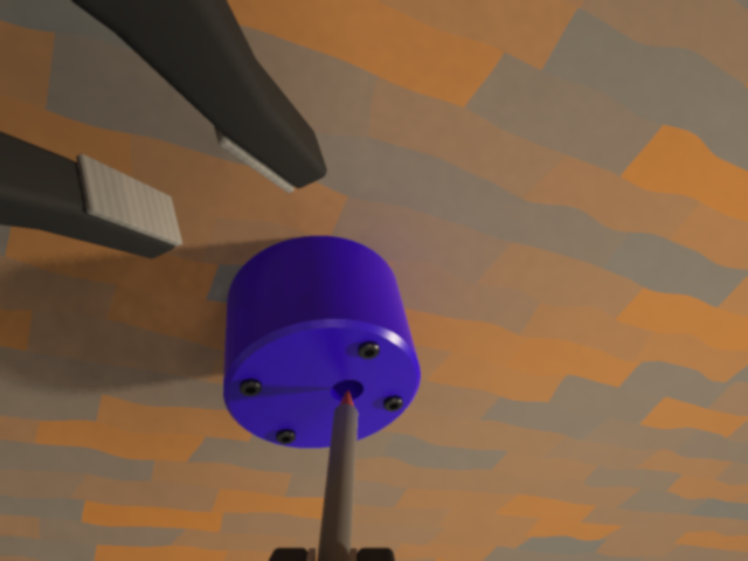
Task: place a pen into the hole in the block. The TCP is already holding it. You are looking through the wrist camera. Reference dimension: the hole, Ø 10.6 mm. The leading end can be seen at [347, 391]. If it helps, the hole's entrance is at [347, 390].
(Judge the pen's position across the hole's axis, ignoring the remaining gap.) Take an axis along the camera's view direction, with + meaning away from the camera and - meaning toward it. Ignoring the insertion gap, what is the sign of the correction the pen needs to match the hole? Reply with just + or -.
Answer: +
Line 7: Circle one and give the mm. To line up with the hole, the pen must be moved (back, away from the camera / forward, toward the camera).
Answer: Back, away from the camera, 2.1 mm
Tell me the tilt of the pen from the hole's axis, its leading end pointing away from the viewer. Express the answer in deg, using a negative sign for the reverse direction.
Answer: 19
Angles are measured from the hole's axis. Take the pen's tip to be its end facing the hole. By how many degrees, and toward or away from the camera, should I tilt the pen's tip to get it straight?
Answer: 19 degrees, toward the camera.
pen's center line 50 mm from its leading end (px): [337, 512]
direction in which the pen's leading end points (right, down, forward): [0.00, -0.39, 0.92]
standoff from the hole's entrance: 2.1 mm
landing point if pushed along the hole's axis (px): [346, 386]
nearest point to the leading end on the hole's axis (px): [348, 395]
